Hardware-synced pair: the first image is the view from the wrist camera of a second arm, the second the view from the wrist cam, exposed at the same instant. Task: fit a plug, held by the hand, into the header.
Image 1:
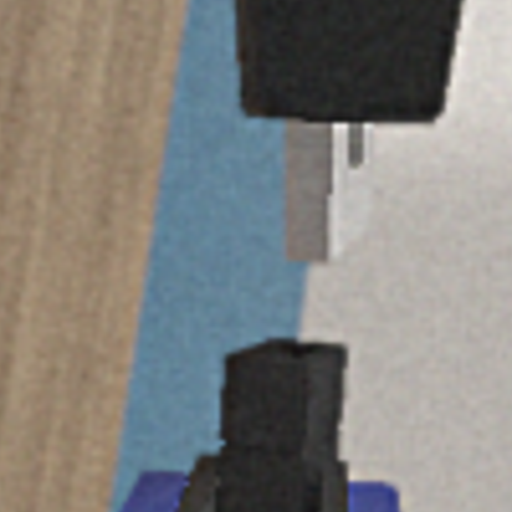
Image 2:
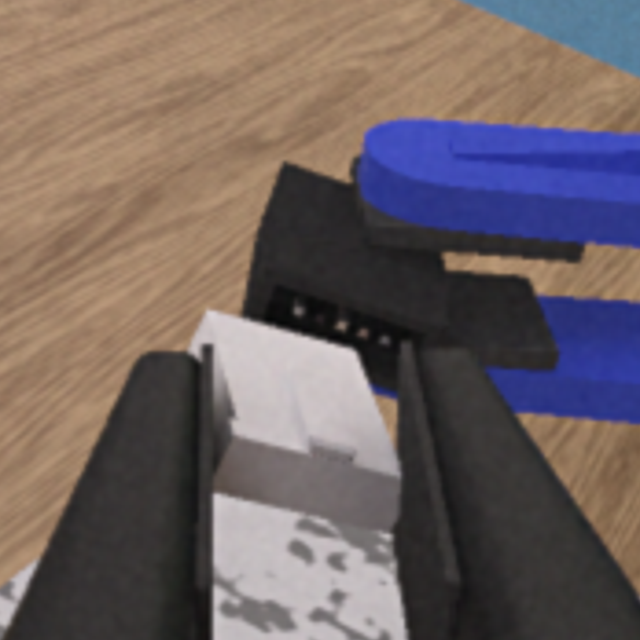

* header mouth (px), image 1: [289, 347]
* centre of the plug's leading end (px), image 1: [328, 244]
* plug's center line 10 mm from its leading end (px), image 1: [330, 140]
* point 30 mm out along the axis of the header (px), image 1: [313, 13]
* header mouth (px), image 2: [341, 334]
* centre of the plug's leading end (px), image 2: [270, 350]
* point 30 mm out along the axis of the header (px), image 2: [327, 540]
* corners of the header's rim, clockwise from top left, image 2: [275, 283], [427, 334], [405, 383], [255, 334]
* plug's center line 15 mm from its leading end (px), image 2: [306, 464]
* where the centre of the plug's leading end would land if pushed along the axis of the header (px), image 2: [278, 296]
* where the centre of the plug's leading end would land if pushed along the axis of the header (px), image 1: [320, 343]
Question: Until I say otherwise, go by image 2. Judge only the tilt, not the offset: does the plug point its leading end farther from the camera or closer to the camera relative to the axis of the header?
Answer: closer
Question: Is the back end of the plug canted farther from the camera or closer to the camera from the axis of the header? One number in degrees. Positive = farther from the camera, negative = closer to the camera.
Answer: 3.4
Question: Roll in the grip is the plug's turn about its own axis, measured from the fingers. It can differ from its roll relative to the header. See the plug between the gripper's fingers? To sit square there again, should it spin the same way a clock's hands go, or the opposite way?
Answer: It should spin the opposite way to a clock's hands, by 23.2°.
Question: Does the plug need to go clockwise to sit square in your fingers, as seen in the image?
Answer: No
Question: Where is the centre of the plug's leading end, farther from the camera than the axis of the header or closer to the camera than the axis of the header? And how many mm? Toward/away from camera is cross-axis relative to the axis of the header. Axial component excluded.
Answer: closer, 3.1 mm
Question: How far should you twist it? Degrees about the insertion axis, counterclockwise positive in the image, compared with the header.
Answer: +4.8
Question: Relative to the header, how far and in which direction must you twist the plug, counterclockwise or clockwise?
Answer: Twist it 4.8° counterclockwise.
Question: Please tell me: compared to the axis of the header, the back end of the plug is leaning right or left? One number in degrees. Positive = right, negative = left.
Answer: 14.4
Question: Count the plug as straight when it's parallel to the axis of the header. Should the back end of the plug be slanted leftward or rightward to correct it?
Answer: It should be slanted leftward.
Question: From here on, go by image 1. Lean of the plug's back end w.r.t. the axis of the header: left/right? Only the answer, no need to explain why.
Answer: left
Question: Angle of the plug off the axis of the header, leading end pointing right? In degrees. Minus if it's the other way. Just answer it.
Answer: 2.9
